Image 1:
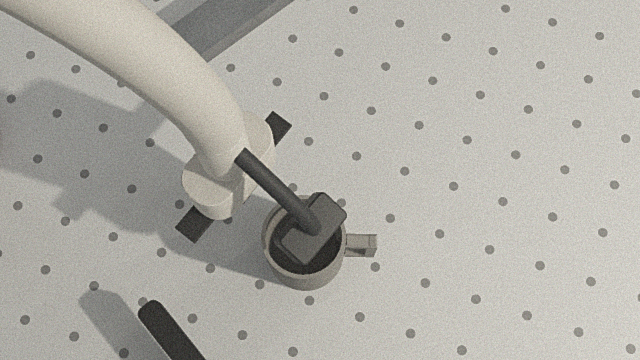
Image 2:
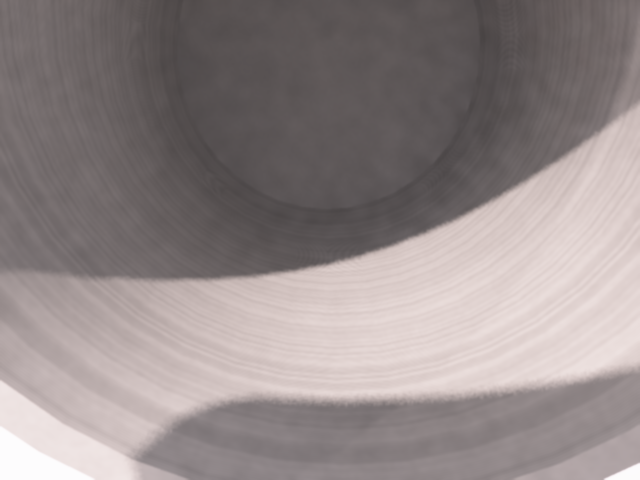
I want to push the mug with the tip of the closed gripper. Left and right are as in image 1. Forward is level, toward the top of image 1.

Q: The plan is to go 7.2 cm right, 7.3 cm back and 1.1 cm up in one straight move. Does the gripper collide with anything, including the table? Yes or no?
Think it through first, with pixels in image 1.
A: Path of the gripper's tip: (243, 198) to (318, 273)
Height above the table: 1.5 cm to 2.6 cm
After 2.8 cm, a finger hits the mug at (272, 209).
Answer: Yes
